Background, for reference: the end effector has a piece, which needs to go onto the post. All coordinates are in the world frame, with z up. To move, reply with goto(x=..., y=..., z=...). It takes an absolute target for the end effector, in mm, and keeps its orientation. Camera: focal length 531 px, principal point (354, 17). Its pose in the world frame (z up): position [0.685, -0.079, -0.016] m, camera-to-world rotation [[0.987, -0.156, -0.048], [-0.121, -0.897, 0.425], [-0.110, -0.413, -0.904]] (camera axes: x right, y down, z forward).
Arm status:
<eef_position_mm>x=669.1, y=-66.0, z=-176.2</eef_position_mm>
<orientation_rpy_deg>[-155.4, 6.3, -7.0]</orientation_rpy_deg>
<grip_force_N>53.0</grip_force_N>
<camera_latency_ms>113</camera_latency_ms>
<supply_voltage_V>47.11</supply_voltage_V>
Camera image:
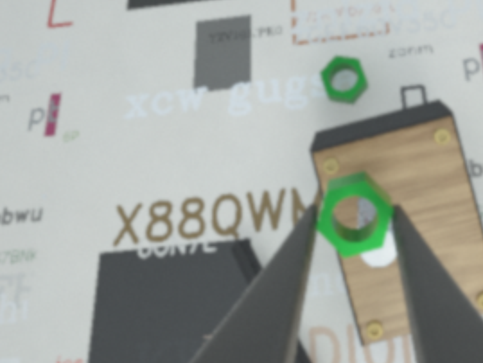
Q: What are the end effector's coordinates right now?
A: x=669.1, y=-66.0, z=-176.2
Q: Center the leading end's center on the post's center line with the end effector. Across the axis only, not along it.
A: goto(x=674.1, y=-78.0, z=-182.1)
